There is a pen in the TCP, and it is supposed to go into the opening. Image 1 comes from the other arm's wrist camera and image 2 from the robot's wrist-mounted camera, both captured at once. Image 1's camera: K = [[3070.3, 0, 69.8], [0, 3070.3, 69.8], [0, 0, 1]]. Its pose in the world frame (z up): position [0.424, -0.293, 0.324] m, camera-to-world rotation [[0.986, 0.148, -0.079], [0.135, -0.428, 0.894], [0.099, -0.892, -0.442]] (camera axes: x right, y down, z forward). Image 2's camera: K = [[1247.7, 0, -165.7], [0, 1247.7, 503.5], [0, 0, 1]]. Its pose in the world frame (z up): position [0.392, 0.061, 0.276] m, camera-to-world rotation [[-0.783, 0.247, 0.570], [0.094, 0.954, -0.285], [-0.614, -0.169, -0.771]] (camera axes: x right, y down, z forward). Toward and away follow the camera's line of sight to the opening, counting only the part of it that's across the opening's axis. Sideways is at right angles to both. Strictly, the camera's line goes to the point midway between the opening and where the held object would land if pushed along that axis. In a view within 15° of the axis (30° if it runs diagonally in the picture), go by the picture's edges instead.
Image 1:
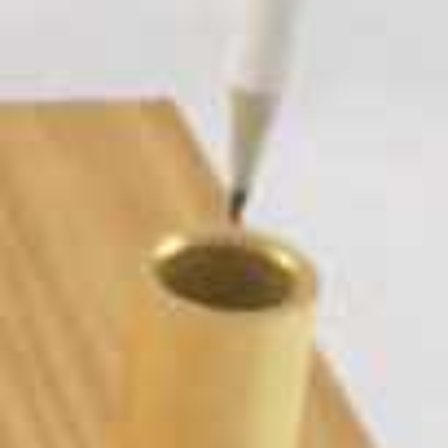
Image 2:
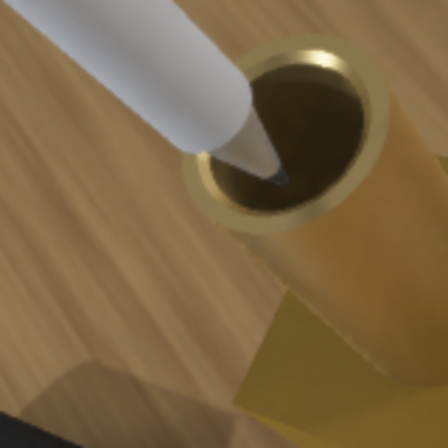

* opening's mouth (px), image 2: [280, 133]
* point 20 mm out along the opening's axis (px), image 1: [250, 106]
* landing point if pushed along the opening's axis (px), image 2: [294, 192]
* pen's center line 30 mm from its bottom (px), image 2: [140, 46]
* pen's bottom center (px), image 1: [235, 221]
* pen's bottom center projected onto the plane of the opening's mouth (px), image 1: [232, 242]
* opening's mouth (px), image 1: [227, 271]
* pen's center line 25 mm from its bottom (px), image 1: [272, 16]
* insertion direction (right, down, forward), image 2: [0.61, 0.17, 0.77]
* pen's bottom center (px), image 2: [285, 182]
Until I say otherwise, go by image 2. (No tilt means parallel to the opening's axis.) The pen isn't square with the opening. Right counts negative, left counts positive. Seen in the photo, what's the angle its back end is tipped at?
2.0°
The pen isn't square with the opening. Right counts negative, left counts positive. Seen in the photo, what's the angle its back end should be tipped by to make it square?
-2.0°
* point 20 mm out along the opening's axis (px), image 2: [201, 40]
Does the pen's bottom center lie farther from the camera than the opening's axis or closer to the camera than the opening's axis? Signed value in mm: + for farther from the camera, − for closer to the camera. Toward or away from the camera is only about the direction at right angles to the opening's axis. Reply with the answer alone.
-6
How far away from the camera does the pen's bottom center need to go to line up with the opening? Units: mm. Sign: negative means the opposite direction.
+6
